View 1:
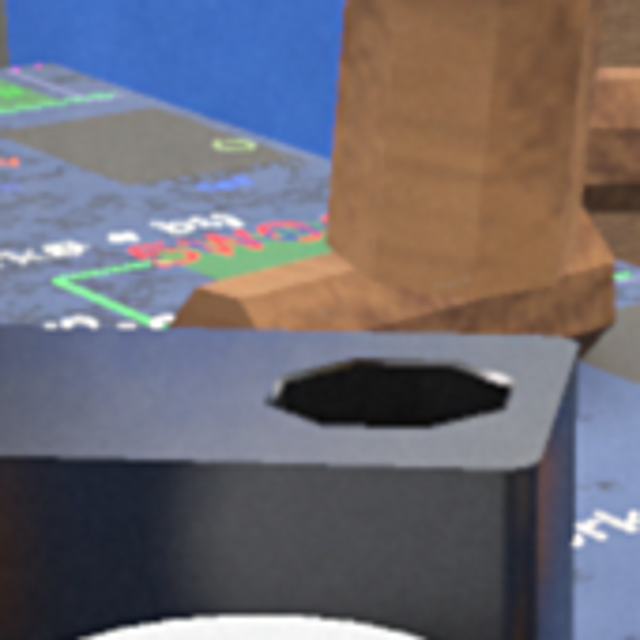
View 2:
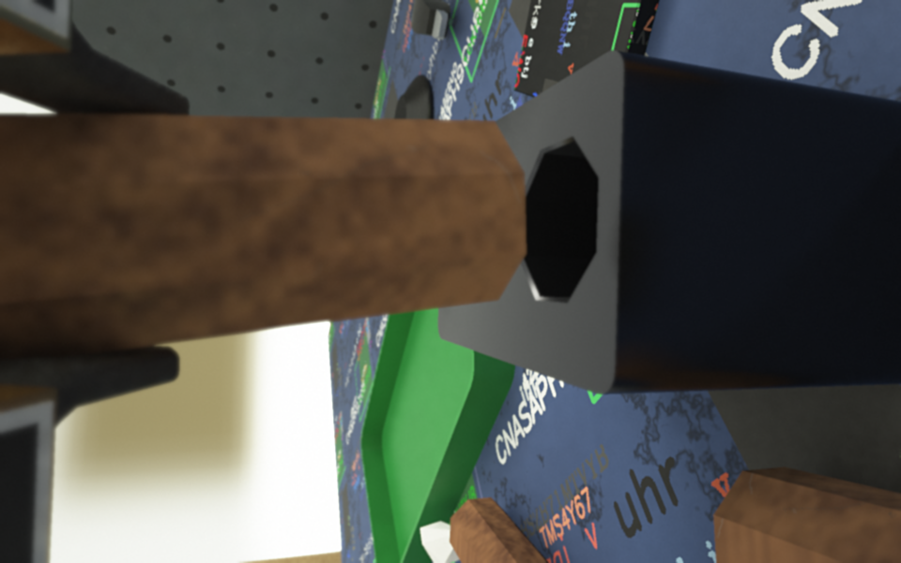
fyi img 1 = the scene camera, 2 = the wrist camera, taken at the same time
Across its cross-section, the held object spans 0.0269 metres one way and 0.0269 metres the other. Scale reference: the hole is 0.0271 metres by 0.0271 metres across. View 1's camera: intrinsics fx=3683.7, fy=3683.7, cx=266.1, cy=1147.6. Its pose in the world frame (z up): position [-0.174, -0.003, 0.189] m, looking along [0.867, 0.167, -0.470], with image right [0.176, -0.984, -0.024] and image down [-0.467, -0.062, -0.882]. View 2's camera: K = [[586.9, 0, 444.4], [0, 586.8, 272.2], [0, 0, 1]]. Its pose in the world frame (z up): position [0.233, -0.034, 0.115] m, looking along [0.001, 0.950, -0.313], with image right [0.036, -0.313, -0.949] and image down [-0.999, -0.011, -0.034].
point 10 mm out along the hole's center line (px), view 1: (390, 307)
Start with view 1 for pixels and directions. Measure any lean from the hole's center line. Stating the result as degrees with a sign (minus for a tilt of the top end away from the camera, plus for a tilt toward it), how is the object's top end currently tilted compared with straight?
+8°
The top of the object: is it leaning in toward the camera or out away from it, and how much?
In toward the camera, 8 degrees
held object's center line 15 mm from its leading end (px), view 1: (463, 120)
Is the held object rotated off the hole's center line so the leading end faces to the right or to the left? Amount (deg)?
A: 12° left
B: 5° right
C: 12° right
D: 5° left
D
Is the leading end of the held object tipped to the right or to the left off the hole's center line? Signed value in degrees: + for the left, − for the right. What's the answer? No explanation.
5
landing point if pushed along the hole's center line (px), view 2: (573, 218)
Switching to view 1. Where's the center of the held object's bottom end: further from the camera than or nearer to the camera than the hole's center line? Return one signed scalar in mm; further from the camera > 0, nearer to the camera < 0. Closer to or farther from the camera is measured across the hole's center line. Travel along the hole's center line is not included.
-0.8
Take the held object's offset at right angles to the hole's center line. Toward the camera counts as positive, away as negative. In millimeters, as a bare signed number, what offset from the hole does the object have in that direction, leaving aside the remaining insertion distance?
0.8
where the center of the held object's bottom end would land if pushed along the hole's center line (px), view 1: (450, 393)
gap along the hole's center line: 17.1 mm
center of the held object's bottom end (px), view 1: (450, 247)
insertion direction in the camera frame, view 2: [0.95, 0.03, 0.31]
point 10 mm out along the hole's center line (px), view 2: (502, 218)
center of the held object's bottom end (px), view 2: (478, 211)
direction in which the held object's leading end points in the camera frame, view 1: [-0.07, 0.80, 0.59]
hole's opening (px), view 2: (553, 222)
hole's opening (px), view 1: (391, 392)
